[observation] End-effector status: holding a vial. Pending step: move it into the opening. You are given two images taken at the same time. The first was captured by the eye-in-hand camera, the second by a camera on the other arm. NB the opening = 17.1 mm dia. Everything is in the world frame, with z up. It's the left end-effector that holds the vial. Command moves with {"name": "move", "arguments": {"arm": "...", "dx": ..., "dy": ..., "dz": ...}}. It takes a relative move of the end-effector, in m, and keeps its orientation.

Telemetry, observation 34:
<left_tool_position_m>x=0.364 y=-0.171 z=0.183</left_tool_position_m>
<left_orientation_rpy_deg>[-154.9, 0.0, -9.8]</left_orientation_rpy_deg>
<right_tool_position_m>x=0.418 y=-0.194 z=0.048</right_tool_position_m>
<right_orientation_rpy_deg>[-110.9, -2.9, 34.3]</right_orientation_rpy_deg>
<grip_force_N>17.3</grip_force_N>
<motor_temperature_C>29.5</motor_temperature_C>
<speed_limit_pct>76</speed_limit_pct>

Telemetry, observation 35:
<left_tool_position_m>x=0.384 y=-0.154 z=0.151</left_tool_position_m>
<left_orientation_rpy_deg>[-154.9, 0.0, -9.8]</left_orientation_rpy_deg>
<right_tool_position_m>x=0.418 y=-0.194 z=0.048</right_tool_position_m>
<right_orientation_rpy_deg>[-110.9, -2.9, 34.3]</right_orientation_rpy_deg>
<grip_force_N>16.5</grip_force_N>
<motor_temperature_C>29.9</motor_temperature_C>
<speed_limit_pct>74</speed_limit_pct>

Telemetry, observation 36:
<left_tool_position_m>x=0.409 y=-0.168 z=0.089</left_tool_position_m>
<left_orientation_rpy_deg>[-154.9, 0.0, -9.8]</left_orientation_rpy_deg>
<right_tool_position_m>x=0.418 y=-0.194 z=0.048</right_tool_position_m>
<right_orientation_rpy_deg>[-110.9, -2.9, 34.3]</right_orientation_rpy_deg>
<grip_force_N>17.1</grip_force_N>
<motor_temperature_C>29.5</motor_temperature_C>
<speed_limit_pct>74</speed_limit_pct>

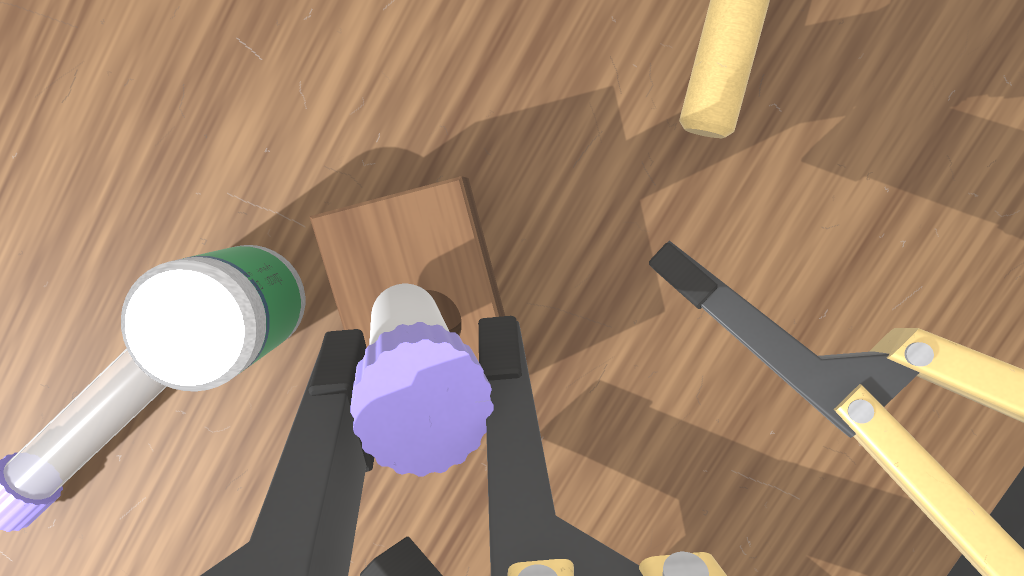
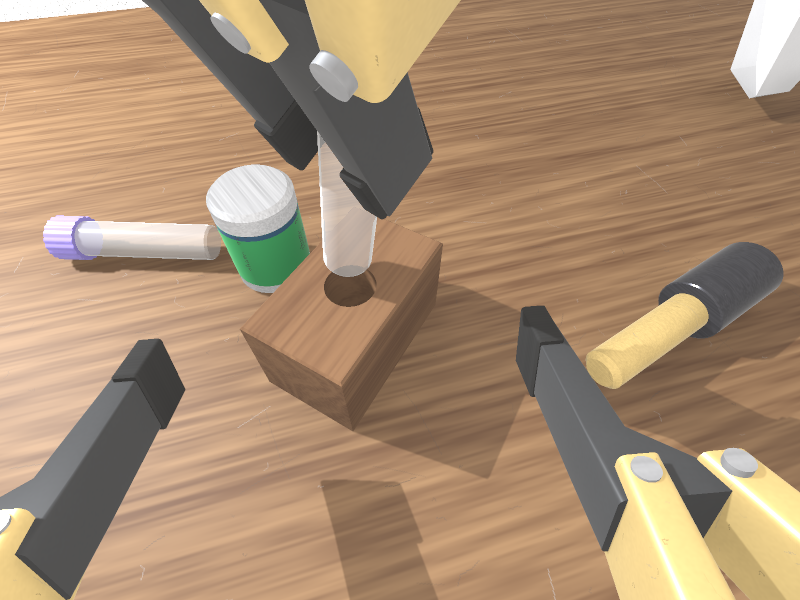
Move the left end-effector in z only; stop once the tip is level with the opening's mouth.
{"name": "move", "arguments": {"arm": "left", "dx": 0.000, "dy": 0.000, "dz": -0.007}}
